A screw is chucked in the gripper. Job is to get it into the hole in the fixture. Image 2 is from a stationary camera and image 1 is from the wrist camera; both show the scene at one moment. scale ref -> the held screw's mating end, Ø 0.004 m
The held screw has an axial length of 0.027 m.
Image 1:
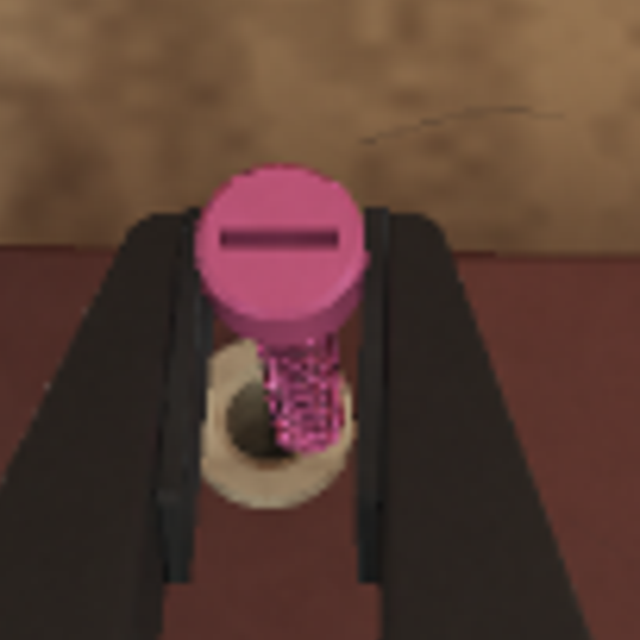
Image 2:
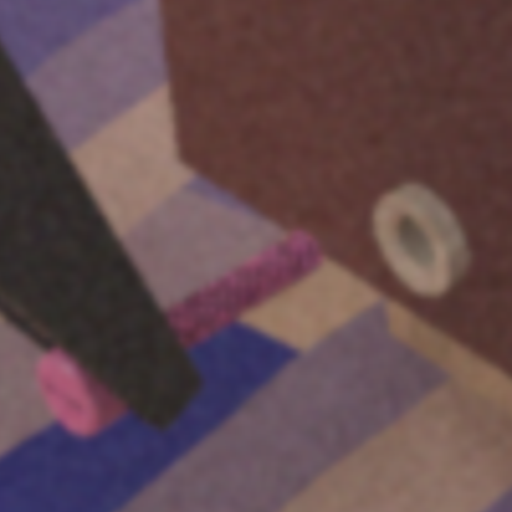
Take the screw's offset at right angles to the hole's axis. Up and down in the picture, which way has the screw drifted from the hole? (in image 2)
Up

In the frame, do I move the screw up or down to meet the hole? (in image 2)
down
